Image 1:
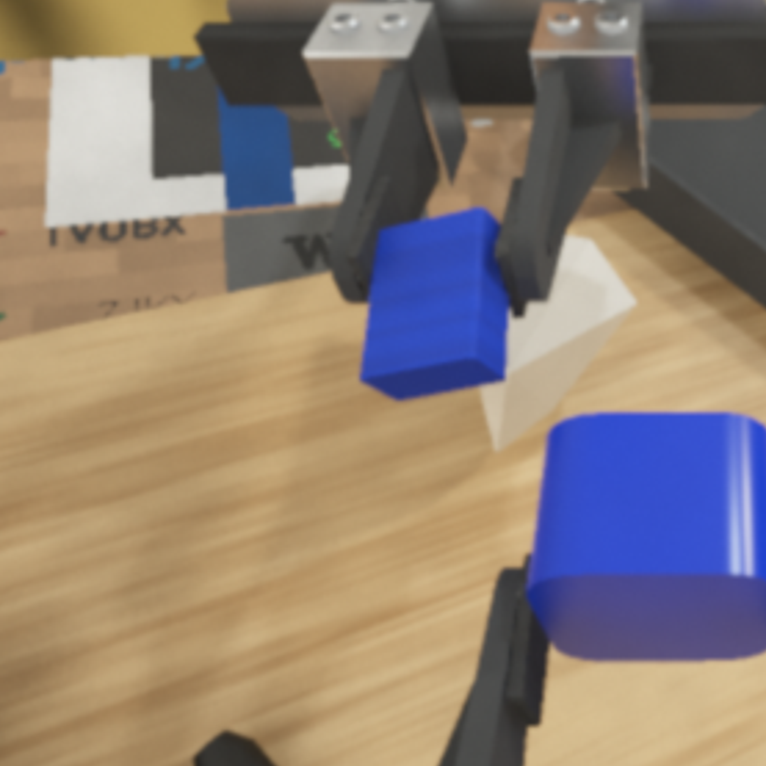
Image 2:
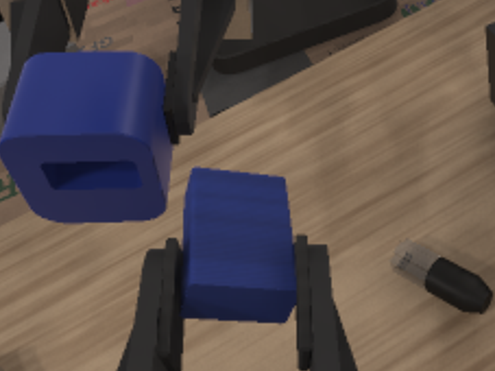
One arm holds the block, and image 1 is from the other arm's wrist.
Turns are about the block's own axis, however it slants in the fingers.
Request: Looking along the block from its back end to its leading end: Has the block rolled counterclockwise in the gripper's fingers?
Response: No
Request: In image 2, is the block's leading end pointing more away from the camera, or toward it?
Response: Away
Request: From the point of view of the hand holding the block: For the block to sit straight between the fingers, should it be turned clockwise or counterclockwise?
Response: Counterclockwise
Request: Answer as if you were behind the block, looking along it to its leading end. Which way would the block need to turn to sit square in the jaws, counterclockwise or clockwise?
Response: Counterclockwise
